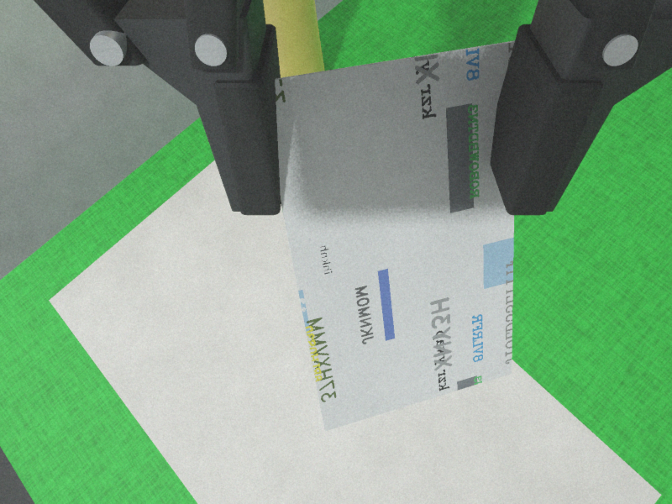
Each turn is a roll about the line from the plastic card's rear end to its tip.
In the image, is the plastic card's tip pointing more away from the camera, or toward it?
Away
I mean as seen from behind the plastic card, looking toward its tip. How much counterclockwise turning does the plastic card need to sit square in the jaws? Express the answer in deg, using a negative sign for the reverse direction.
-15.3
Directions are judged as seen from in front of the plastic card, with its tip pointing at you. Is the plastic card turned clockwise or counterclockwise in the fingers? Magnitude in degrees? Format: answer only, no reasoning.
Clockwise, 15.3°
